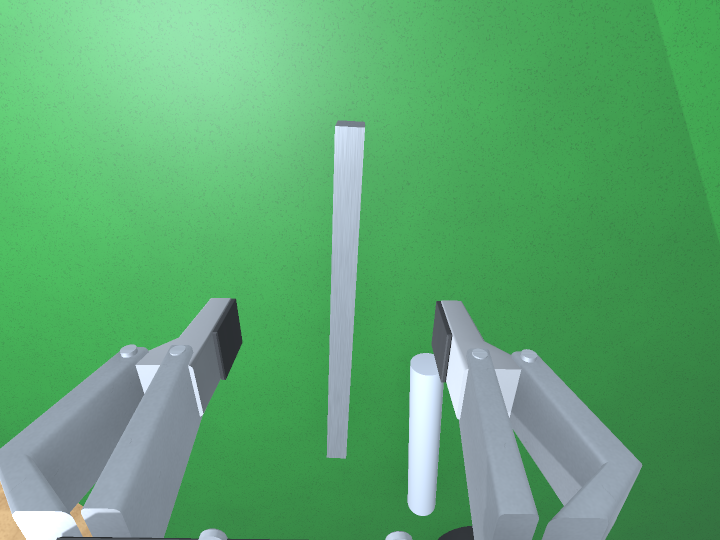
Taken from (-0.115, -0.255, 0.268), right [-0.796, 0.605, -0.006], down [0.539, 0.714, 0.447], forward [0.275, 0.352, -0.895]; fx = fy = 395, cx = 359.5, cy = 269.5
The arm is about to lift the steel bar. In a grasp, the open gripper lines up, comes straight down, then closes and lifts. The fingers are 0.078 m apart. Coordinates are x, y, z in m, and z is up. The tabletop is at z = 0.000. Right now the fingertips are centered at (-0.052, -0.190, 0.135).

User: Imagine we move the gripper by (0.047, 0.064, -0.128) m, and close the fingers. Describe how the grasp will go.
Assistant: It's held firmly, and lifts cleanly.

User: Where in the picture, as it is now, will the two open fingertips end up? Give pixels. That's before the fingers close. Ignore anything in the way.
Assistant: (300, 313) and (400, 314)

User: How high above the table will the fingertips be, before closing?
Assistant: 0.007 m

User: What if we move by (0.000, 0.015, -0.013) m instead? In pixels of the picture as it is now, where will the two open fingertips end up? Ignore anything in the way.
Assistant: (272, 327) and (447, 329)

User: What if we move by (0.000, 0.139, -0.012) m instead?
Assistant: (425, 476) and (565, 478)
